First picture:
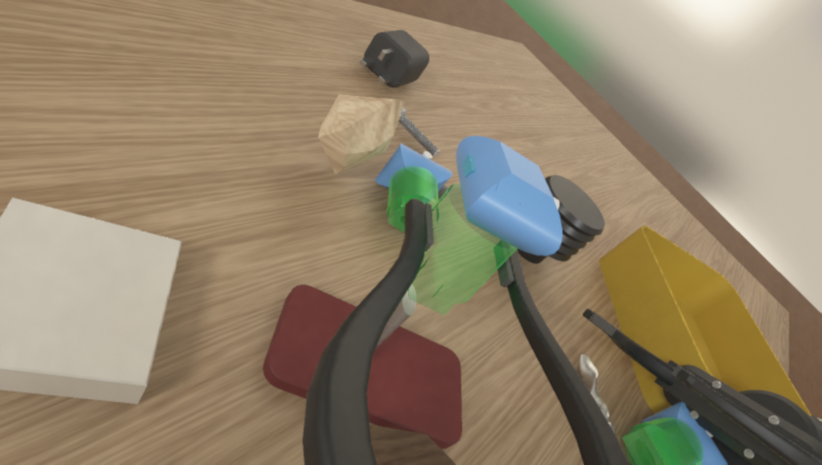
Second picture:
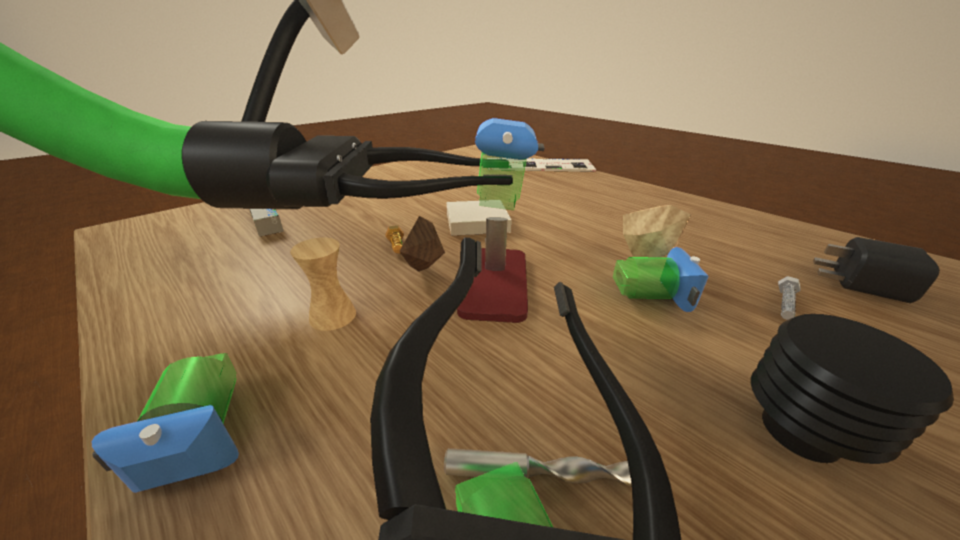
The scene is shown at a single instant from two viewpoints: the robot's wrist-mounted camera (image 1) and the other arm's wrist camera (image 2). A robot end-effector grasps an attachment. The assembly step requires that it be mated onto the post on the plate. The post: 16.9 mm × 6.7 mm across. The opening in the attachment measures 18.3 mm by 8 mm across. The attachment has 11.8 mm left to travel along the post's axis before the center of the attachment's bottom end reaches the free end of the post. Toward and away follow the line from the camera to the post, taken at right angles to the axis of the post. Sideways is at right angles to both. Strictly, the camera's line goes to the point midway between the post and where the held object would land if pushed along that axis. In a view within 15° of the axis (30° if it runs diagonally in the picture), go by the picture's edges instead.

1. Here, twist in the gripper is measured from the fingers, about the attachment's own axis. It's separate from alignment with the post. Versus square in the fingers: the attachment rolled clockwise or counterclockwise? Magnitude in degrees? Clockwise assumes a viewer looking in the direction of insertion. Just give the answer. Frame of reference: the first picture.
3° clockwise
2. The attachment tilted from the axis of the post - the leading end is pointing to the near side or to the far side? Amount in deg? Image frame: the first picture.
5° to the near side
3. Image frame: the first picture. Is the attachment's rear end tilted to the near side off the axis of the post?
no
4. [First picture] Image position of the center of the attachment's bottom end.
(425, 283)
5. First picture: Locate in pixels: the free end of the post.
(409, 298)
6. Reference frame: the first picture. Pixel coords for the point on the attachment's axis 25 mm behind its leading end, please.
(463, 239)
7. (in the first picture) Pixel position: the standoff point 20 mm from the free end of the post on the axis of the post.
(437, 270)
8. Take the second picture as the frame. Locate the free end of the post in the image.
(496, 218)
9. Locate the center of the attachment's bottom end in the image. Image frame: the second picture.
(496, 204)
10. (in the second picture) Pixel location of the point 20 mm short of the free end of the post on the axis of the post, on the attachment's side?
(497, 194)
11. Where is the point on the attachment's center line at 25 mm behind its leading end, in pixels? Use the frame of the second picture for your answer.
(501, 172)
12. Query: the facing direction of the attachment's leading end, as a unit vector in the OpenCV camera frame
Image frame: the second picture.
[-0.12, 0.84, 0.53]
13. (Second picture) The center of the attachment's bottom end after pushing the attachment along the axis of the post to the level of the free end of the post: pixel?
(496, 218)
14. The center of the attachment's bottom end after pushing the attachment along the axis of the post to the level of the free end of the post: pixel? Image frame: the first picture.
(409, 299)
